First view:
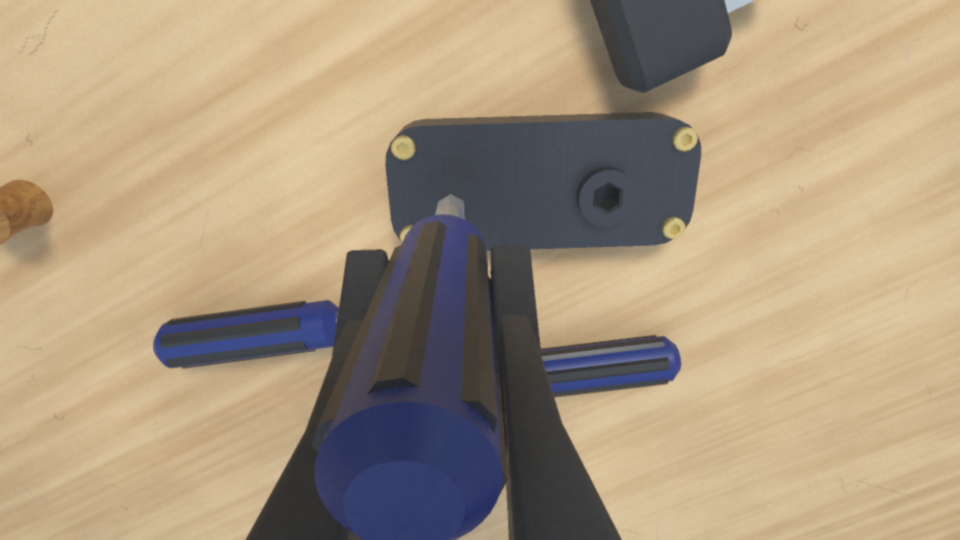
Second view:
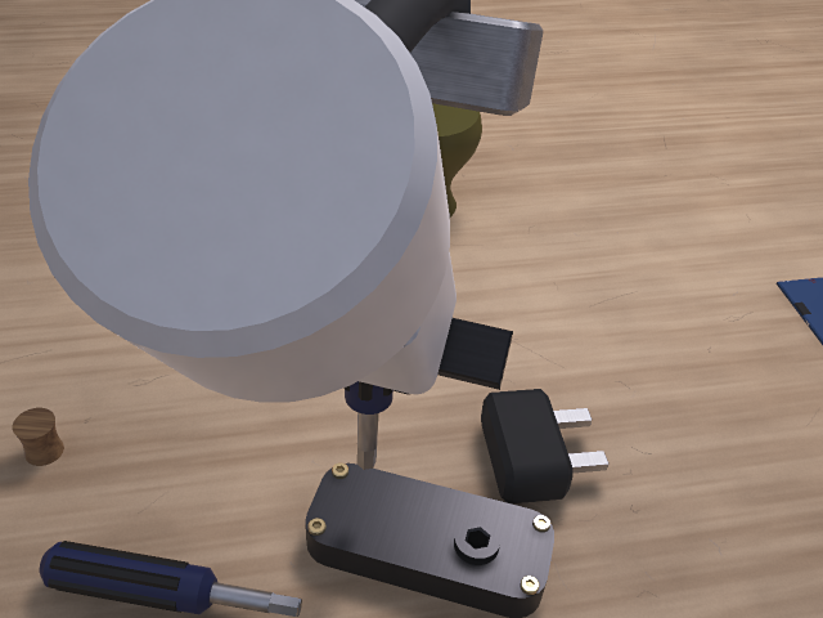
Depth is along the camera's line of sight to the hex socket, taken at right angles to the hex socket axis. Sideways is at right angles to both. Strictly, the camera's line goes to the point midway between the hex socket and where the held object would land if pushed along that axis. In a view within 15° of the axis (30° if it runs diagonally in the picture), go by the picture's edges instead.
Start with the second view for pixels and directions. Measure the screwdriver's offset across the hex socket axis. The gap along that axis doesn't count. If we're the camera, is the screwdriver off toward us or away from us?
away from us

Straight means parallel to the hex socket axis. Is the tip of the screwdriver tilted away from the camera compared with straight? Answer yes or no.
no

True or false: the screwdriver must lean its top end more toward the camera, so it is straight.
True

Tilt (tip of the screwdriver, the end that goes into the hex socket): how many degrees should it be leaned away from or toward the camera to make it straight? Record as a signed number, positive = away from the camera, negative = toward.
2°

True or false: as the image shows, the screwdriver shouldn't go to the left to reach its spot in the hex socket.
True

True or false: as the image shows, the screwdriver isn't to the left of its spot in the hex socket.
False
